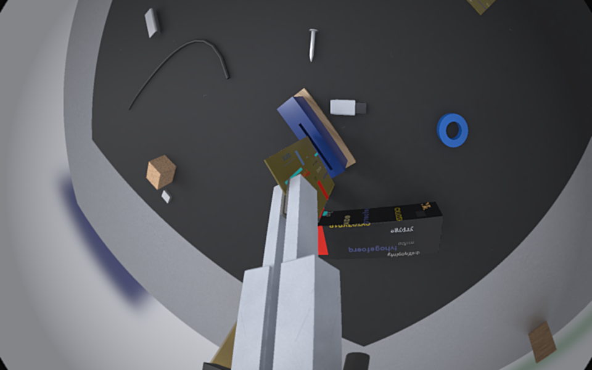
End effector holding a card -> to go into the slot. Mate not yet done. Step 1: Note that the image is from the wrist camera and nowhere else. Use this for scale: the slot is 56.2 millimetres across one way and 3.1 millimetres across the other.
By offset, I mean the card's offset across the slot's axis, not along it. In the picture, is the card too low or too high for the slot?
It's too low in the picture.
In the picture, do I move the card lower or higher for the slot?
Move it higher in the picture.
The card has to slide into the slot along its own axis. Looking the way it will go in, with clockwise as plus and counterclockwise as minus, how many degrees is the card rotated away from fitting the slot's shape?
+5°
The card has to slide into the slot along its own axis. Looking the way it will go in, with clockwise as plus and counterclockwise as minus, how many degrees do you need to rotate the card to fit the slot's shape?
-5°
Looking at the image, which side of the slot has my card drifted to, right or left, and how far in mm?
Right, 7.4 mm
